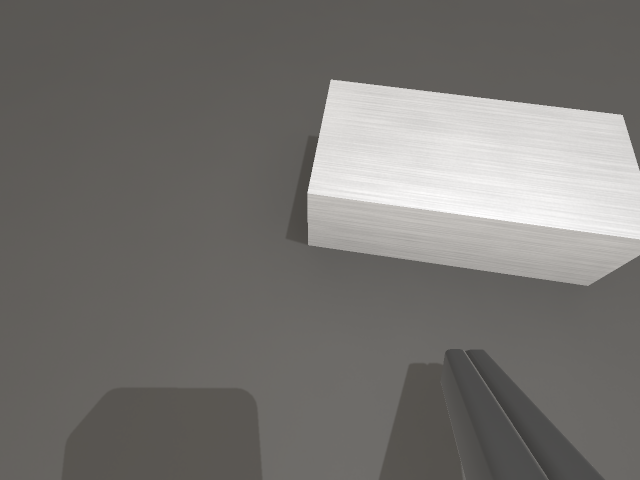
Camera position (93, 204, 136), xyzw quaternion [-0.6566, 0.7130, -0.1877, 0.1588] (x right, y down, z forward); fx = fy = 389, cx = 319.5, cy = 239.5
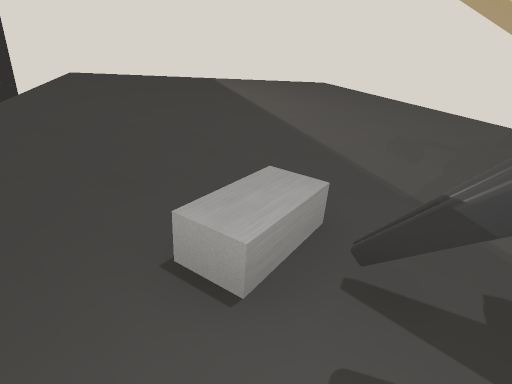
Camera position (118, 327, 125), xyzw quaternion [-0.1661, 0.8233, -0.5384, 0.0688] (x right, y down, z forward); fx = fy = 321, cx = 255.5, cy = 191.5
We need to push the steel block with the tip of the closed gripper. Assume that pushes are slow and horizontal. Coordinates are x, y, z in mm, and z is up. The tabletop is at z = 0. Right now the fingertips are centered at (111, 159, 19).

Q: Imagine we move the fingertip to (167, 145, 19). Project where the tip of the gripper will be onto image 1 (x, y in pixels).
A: (458, 203)

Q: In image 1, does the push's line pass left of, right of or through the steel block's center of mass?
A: Through it

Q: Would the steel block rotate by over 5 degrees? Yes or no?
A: No

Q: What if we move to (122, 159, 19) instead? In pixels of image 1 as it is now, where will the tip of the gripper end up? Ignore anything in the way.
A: (451, 326)

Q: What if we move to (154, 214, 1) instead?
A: (274, 269)
